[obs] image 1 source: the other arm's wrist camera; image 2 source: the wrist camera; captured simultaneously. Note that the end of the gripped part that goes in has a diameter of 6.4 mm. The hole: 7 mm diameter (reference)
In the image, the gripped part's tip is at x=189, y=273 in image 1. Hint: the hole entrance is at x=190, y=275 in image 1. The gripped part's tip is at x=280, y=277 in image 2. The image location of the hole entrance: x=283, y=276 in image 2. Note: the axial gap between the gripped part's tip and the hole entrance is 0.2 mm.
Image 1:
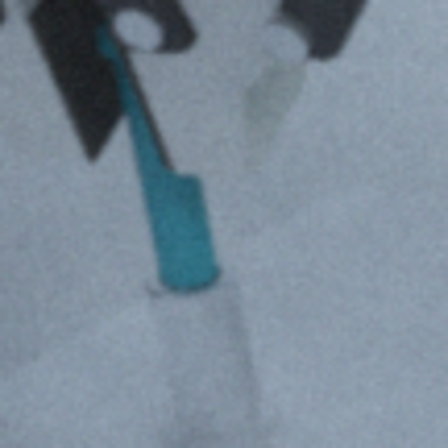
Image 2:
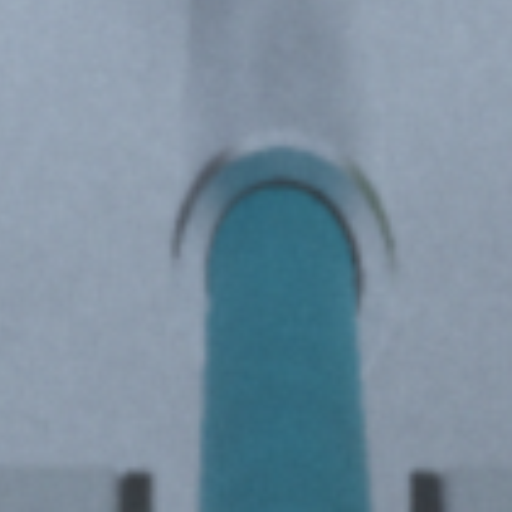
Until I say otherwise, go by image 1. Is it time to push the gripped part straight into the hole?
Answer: Yes. It's lined up and straight, so slide it straight in.

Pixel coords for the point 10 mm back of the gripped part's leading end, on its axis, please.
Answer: x=172, y=191

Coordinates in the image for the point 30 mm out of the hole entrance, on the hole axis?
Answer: x=138, y=19

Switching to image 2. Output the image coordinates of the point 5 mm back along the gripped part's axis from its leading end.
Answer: x=282, y=379

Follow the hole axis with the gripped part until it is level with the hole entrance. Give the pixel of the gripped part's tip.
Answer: x=280, y=274

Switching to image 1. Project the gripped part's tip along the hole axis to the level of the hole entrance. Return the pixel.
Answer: x=189, y=274

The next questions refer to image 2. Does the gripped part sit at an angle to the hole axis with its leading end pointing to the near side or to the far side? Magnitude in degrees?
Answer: far side, 0.3°
